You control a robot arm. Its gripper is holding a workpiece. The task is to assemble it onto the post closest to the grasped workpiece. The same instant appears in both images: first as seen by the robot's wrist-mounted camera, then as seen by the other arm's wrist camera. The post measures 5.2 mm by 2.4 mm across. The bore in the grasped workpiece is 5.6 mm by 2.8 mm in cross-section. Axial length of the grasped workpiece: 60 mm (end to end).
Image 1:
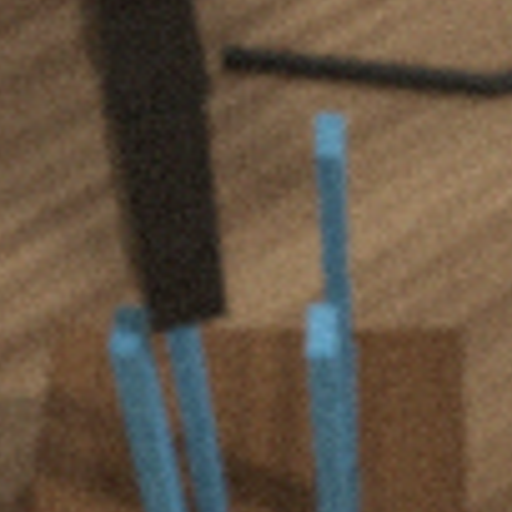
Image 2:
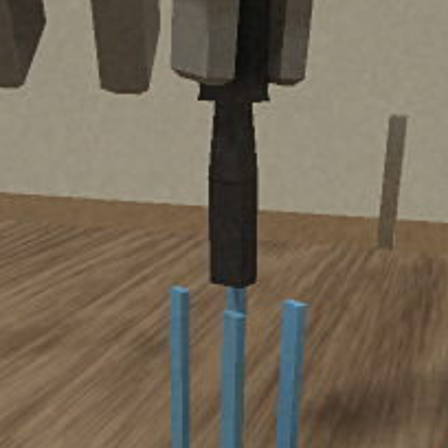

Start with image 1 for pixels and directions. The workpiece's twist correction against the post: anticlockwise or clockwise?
The twist correction is clockwise.

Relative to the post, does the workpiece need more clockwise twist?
Yes.

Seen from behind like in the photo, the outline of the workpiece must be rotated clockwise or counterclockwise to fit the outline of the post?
clockwise

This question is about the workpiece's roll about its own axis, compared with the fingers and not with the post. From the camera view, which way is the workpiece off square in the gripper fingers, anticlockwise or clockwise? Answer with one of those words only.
anticlockwise

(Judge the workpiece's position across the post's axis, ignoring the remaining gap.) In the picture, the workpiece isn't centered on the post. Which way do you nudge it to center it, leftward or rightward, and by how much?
Leftward, 4.7 mm

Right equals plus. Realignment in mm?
-4.7 mm

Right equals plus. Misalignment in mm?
4.7 mm

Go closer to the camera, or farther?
Closer.

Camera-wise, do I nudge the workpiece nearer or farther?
nearer
